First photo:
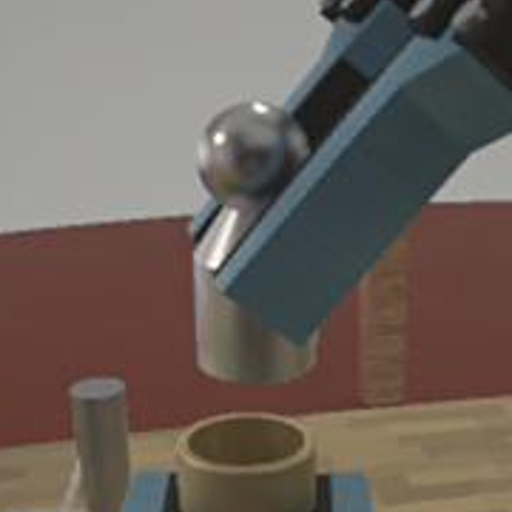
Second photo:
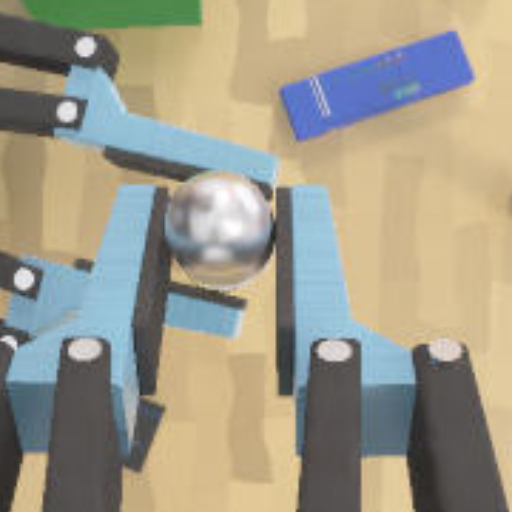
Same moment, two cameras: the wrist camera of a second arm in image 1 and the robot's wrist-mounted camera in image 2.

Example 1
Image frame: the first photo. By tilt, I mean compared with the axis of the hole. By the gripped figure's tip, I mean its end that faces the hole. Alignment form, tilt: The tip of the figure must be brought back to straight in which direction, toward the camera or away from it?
The tip must be brought back 2° toward the camera.
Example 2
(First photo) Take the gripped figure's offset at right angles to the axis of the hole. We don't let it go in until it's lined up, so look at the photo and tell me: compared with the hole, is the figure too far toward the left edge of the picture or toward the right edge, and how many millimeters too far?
Toward the right edge, 2.0 mm
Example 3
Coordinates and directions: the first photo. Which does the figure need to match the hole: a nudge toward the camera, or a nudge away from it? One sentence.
It needs a nudge toward the camera.
